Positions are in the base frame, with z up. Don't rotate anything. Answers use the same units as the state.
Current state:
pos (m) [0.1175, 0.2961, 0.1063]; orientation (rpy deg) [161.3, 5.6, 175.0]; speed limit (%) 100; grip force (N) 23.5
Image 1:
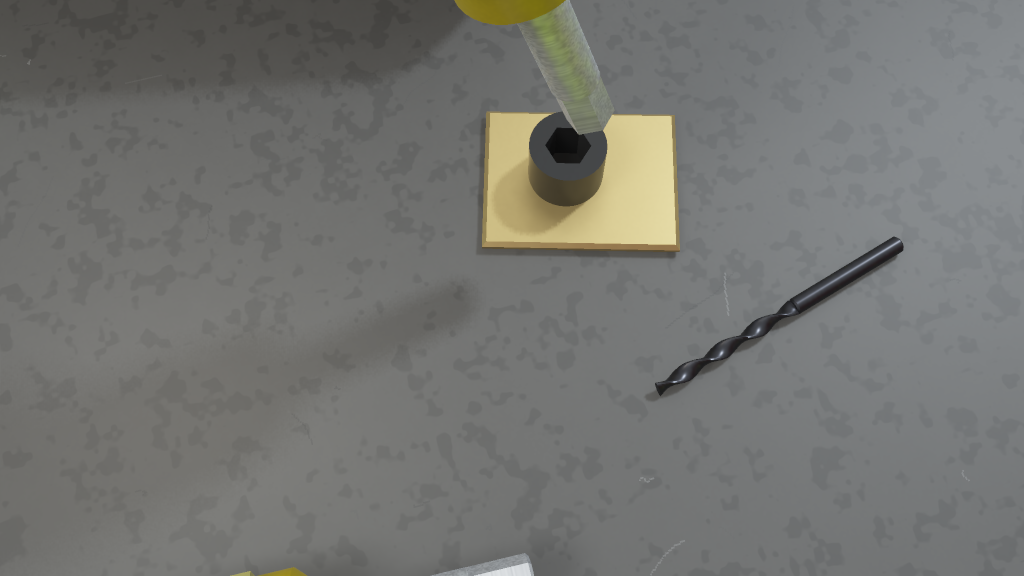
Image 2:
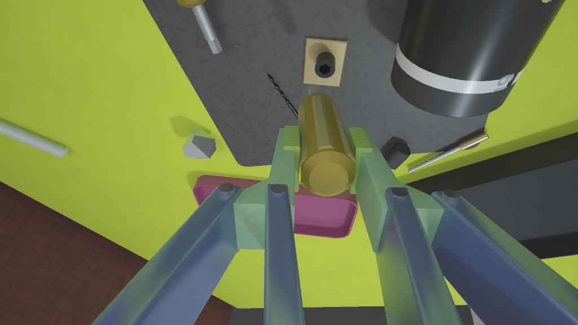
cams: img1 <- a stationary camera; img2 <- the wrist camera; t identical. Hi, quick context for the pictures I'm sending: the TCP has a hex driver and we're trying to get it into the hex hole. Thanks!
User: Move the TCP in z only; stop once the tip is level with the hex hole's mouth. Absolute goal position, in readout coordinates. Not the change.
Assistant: [0.1175, 0.2961, 0.0855]

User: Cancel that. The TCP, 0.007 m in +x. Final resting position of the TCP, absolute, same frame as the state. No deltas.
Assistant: [0.1245, 0.2961, 0.1063]
